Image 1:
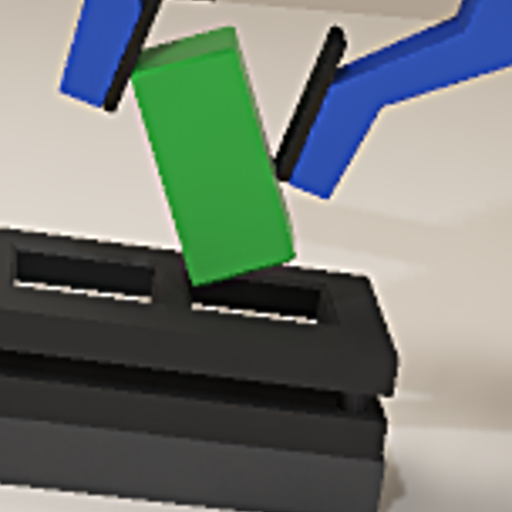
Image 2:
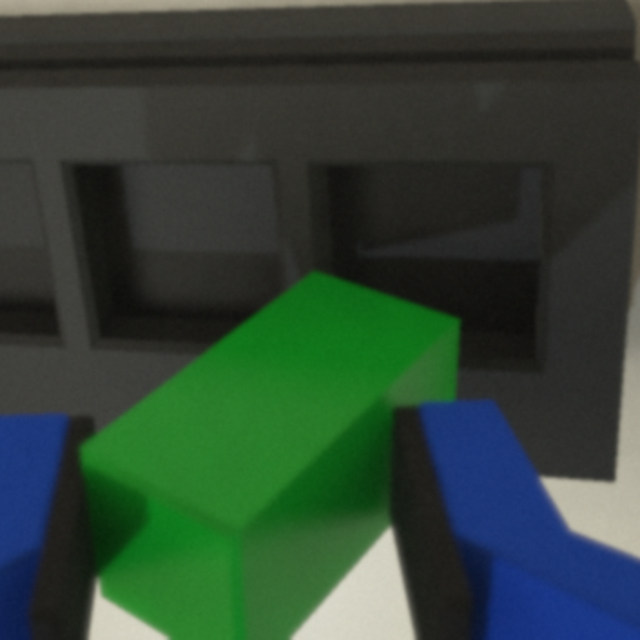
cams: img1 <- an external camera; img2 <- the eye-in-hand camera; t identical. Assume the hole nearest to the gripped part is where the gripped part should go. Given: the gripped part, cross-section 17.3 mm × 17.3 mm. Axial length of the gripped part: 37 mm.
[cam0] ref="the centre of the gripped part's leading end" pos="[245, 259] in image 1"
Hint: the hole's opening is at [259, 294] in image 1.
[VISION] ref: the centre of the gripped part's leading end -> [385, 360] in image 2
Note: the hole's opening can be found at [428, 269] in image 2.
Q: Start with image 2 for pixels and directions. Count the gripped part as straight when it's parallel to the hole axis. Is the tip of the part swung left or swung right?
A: It's swung right.
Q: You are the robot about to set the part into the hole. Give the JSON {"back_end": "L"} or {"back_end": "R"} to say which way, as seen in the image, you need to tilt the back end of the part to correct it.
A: {"back_end": "R"}
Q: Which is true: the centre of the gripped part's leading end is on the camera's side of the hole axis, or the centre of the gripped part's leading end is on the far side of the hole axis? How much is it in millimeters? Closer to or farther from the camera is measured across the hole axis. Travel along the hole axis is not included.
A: far side, 8 mm
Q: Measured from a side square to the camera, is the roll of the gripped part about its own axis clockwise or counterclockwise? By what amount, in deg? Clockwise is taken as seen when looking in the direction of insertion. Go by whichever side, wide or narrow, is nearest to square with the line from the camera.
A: counterclockwise, 35.8°
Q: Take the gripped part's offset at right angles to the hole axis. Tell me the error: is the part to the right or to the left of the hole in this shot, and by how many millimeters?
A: To the left, 3 millimeters
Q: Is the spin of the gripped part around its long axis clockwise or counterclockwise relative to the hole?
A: clockwise
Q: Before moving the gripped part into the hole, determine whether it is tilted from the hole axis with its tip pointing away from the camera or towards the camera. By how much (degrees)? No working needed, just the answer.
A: towards, 4.8°
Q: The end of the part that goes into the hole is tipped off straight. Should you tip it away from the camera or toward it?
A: away
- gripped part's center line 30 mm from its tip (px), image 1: [194, 89]
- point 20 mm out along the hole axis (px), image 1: [278, 180]
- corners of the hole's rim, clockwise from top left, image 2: [316, 169], [544, 171], [537, 365], [327, 354]
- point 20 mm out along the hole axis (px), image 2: [413, 369]
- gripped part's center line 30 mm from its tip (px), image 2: [210, 522]
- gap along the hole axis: 8 mm
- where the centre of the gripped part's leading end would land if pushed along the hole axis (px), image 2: [392, 323]
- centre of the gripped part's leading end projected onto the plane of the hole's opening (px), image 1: [237, 303]
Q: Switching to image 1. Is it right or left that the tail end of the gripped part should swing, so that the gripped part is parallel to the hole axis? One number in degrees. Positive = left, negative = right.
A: -24.7
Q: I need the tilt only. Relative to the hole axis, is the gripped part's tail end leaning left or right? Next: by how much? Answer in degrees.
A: left, 24.7°
